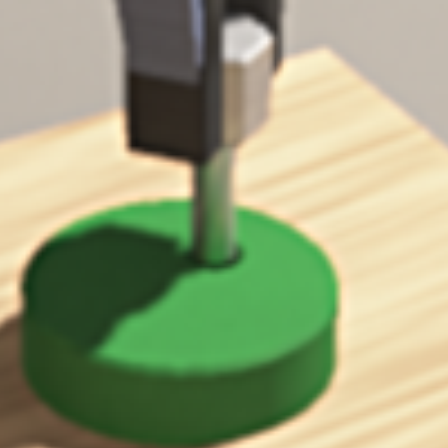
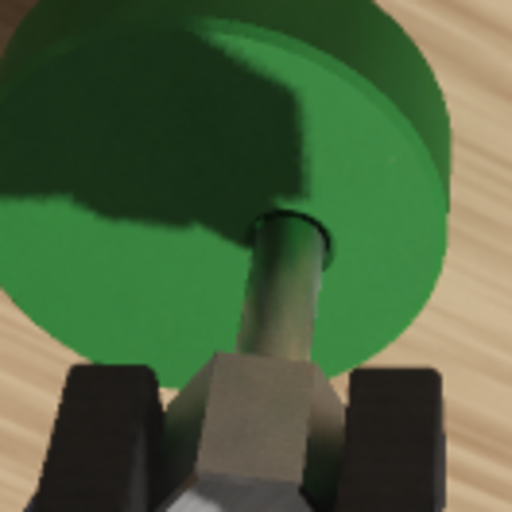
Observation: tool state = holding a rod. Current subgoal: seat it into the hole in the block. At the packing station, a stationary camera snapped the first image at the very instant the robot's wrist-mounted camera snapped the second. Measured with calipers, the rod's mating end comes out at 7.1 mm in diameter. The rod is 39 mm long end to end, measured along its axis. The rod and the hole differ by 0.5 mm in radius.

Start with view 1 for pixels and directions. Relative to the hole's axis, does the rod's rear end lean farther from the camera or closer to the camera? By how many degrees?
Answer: 0.2° closer
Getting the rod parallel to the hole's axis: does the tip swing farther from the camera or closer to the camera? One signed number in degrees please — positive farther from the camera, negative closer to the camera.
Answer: -0.2
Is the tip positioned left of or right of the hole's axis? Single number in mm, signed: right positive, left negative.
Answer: 0
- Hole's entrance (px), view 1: (214, 253)
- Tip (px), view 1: (212, 252)
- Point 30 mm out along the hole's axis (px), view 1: (215, 88)
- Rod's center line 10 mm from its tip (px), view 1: (212, 198)
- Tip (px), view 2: (289, 244)
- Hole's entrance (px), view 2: (289, 245)
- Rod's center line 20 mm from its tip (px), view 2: (267, 383)
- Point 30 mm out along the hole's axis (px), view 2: (257, 462)
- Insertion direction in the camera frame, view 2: [0.00, -0.54, 0.84]
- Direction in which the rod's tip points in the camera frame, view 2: [0.00, -0.54, 0.84]
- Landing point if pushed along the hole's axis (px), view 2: (289, 243)
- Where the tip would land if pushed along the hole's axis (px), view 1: (212, 253)
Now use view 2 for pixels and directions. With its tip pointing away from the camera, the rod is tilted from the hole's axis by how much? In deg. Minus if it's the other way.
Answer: -0.1
